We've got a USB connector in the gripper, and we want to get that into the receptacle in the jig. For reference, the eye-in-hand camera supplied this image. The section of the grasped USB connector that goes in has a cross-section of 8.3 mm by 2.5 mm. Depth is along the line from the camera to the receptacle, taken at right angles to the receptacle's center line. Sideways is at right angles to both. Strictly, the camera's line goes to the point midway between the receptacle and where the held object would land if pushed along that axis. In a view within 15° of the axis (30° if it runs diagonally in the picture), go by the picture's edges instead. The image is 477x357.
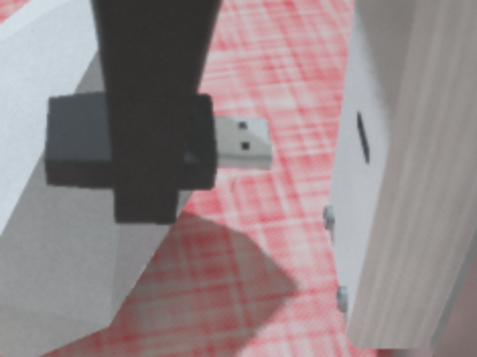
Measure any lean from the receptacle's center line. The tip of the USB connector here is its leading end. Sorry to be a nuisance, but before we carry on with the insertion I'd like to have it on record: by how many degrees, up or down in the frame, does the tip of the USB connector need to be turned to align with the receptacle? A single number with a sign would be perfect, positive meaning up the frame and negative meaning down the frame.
+5°

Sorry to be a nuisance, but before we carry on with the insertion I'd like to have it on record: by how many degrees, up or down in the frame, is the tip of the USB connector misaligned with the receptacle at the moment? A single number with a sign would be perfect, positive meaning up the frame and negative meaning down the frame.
-5°

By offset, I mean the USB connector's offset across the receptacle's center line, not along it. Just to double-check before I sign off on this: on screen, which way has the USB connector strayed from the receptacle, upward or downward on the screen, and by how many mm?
Downward, 1 mm

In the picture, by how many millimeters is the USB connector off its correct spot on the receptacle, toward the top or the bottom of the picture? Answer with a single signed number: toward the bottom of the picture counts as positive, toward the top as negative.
+1 mm

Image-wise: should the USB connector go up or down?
Up

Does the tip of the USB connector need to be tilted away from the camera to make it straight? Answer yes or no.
no

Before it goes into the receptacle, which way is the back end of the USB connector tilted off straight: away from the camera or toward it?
The back end is tilted 5° toward the camera.

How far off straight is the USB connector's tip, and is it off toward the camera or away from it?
5°, away from the camera
